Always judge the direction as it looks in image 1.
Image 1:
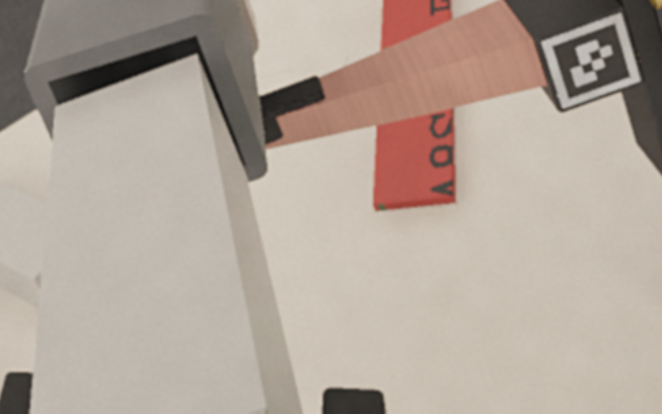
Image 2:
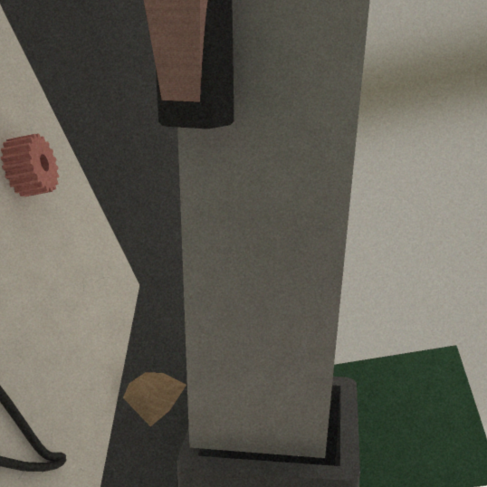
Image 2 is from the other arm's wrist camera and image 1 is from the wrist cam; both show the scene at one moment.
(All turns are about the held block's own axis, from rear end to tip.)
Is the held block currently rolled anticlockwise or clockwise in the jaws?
Anticlockwise

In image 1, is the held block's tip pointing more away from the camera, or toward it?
Away
